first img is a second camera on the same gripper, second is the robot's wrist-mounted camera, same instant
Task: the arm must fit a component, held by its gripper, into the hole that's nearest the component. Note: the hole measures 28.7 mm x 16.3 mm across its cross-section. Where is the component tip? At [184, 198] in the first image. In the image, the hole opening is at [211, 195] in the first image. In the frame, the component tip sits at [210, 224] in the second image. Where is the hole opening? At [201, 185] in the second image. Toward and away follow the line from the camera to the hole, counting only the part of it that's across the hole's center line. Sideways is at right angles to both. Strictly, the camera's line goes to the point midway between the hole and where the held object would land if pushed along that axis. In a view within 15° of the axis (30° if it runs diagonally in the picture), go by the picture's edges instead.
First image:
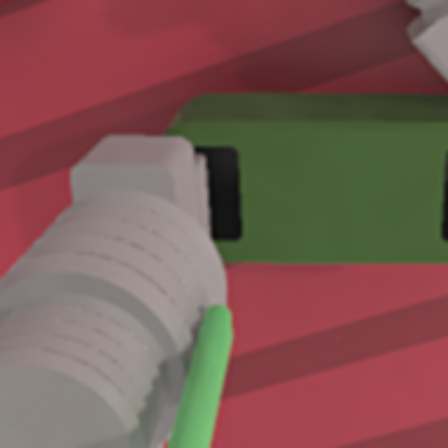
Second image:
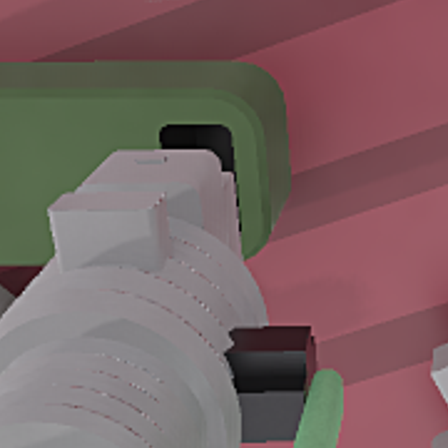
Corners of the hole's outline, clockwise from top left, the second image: [157, 124], [231, 124], [242, 242], [173, 243]
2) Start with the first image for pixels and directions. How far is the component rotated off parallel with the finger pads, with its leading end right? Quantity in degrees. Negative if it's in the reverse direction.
+3
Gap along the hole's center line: 13 mm
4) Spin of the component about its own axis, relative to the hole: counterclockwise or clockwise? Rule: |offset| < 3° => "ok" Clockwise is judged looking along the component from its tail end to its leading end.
ok
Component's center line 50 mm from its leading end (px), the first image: [124, 299]
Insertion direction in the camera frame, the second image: [-0.01, -0.37, 0.93]
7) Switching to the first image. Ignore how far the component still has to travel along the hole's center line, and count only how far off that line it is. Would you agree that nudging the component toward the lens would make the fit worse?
Yes
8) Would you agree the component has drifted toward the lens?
Yes
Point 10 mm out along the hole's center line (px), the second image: [189, 200]
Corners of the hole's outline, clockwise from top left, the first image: [178, 145], [238, 146], [243, 242], [185, 241]
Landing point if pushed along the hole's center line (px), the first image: [193, 180]
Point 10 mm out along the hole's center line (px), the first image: [205, 210]
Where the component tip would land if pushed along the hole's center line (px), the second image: [224, 203]
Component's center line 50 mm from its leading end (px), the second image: [146, 343]
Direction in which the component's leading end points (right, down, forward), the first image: [0.05, -0.36, 0.93]
